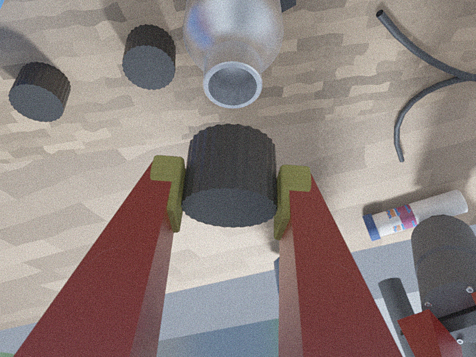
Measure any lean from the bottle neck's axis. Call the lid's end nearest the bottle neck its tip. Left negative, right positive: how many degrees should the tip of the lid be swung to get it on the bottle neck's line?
-2°
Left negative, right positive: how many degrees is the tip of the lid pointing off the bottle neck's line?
2°
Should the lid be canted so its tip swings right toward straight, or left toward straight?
Left
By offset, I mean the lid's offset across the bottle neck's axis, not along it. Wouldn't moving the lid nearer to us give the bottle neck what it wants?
No
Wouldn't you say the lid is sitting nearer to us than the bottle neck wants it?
Yes
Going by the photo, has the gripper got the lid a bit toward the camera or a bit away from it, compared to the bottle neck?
A bit toward the camera, 2.3 mm.
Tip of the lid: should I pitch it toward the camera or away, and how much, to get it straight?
Away, 4°
